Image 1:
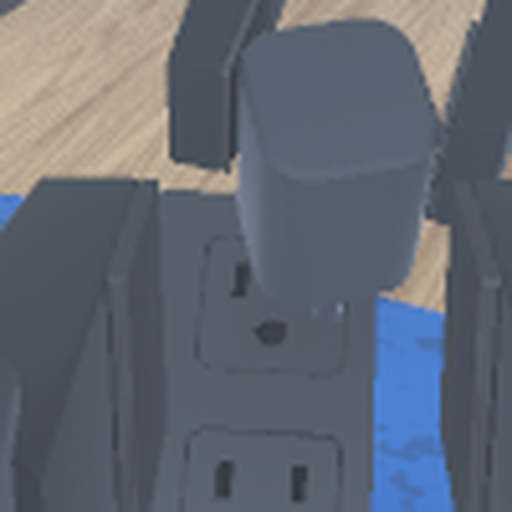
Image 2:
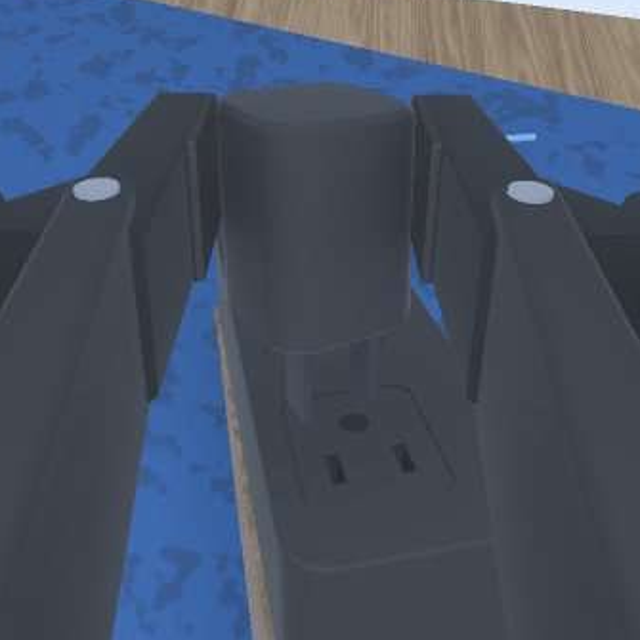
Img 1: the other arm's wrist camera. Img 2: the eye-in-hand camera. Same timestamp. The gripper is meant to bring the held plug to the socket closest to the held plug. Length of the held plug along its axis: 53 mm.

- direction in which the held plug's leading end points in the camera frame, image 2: [0.01, 0.95, 0.32]

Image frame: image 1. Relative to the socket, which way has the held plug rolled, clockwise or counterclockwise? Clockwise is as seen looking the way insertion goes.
counterclockwise
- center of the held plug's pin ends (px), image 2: (317, 386)
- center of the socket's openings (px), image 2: (362, 441)

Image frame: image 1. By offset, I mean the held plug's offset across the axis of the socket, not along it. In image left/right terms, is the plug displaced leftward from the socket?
No

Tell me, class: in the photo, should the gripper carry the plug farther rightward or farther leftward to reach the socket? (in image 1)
It should carry it farther leftward.
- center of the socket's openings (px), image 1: (273, 304)

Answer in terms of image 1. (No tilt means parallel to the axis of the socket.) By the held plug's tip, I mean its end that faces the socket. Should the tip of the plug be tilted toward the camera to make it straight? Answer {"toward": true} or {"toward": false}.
{"toward": true}

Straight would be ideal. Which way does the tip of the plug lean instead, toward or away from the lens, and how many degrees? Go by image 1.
Away from the lens, 2.9°
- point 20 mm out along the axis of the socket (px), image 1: (277, 239)
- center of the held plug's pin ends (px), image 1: (319, 285)
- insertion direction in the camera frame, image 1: [-0.05, 0.53, 0.85]

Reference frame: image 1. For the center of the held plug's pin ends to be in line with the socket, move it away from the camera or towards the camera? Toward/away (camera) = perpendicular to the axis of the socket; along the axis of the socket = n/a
away
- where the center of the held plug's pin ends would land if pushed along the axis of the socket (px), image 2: (317, 436)
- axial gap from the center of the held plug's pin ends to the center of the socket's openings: 11.3 mm
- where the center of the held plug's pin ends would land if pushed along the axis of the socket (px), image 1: (315, 320)
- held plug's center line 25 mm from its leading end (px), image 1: (327, 203)
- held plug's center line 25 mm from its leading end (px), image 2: (315, 261)
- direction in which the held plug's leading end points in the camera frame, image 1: [-0.05, 0.48, 0.87]

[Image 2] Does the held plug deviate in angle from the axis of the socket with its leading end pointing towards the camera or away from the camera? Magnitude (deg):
2.7 deg towards

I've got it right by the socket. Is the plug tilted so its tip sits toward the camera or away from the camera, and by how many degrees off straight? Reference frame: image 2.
Tip toward the camera, 2.7°

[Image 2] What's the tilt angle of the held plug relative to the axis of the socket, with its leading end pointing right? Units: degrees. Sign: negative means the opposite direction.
0.9
